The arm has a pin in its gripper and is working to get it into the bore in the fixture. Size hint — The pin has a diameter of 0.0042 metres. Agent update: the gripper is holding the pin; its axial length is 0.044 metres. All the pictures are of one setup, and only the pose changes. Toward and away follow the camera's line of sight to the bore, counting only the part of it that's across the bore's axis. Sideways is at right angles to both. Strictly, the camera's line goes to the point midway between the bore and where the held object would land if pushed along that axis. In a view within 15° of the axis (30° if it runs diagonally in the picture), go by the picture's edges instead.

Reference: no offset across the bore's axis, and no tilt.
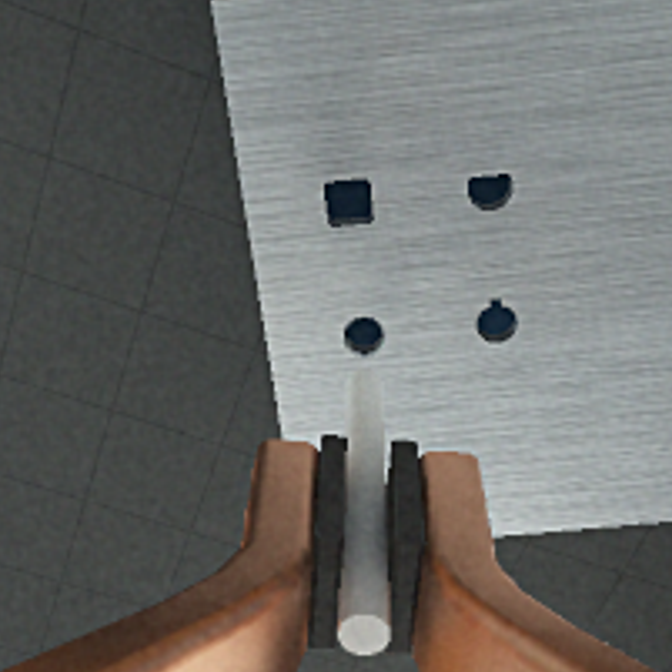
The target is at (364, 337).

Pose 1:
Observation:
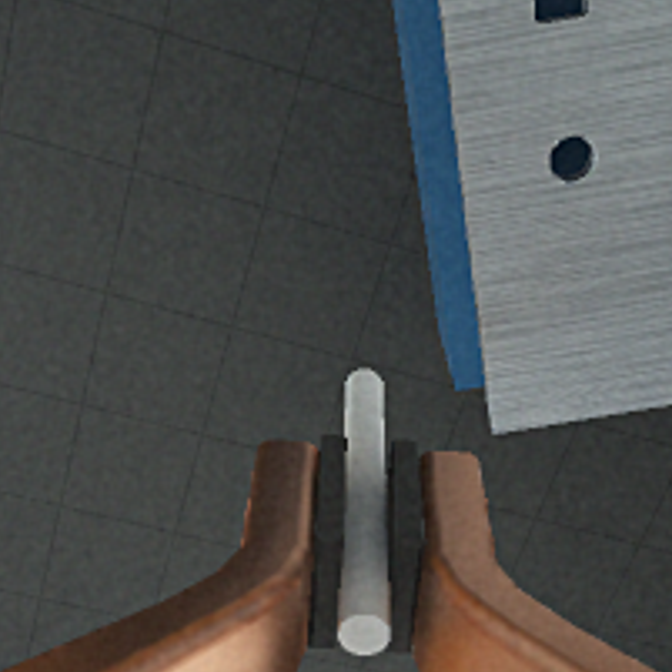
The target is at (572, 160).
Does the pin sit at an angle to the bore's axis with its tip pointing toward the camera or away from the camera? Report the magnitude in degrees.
toward, 1°
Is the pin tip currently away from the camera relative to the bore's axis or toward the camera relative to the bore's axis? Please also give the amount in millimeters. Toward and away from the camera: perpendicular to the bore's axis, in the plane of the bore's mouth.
away, 13 mm
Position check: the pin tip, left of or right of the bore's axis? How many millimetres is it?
left, 30 mm
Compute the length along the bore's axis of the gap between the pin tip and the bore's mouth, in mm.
5 mm

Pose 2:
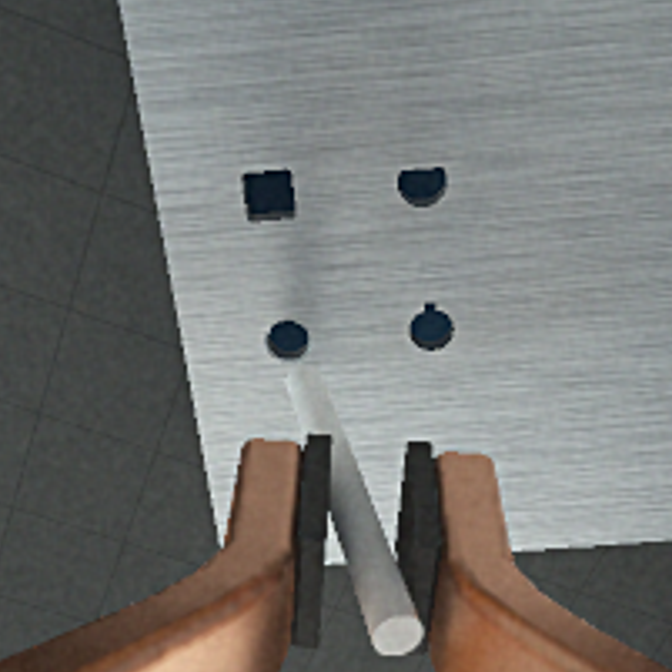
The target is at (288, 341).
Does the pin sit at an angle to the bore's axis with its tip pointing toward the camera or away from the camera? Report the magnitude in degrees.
0°
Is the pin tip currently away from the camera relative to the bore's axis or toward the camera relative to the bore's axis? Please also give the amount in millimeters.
away, 3 mm
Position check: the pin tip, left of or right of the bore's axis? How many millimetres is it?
right, 2 mm
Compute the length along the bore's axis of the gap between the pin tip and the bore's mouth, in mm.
4 mm

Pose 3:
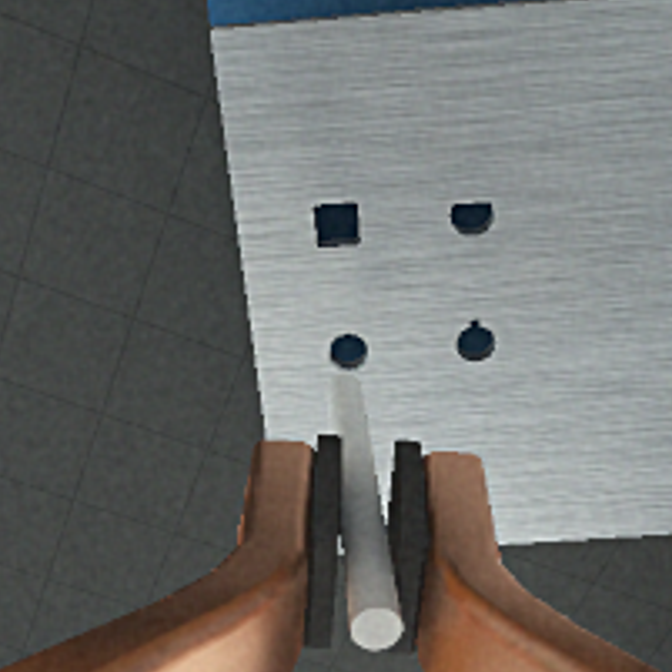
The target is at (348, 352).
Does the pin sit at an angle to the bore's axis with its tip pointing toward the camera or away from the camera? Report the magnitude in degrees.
away, 1°
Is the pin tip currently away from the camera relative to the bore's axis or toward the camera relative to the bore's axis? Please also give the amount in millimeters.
toward, 4 mm
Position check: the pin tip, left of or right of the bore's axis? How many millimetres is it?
0 mm
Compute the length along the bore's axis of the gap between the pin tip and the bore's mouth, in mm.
18 mm
